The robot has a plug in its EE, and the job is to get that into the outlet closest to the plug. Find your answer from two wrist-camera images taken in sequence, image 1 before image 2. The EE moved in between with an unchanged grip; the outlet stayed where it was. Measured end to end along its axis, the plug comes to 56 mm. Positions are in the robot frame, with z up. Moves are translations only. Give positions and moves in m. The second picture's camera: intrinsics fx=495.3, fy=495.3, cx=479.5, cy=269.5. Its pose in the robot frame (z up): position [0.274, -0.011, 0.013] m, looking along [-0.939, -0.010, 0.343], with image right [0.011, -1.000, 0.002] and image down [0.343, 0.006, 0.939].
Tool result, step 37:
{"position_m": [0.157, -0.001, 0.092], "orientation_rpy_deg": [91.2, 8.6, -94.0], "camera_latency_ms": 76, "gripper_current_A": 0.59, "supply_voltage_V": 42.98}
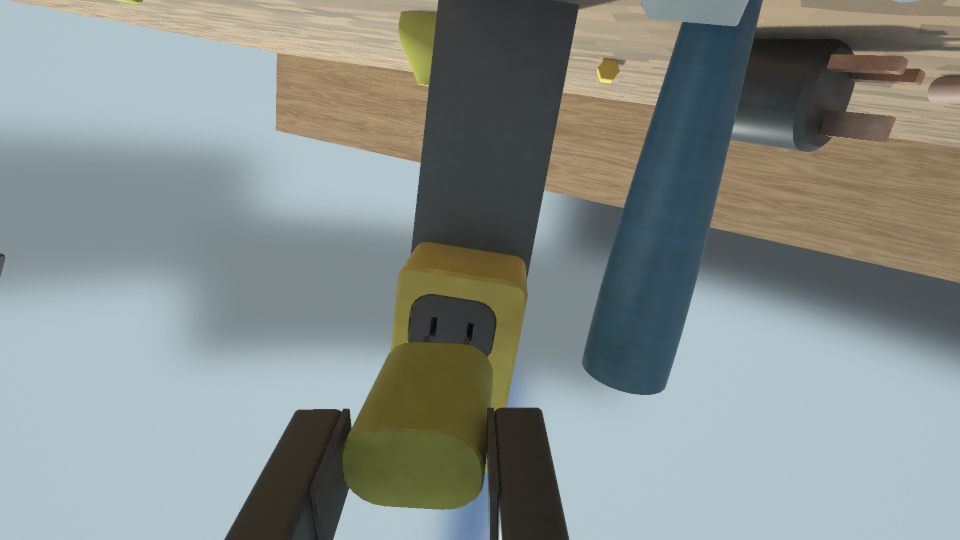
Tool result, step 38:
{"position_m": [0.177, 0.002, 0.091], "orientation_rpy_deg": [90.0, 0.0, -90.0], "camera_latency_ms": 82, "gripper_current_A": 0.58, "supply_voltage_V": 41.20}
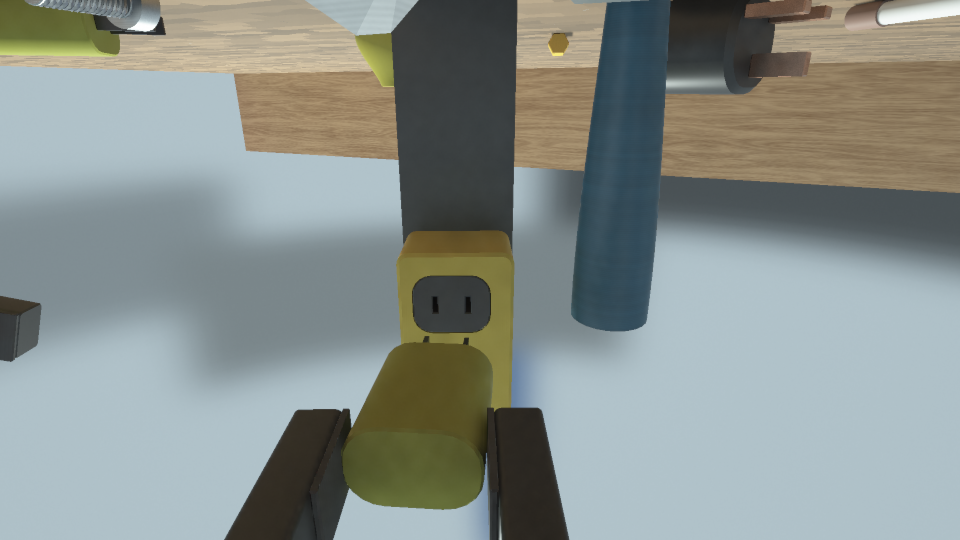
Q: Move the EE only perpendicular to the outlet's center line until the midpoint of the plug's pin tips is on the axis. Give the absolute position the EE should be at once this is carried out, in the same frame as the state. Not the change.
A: [0.177, 0.002, 0.092]
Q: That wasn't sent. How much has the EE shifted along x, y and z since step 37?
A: [0.020, 0.003, -0.001]
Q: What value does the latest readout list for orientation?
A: [90.0, 0.0, -90.0]
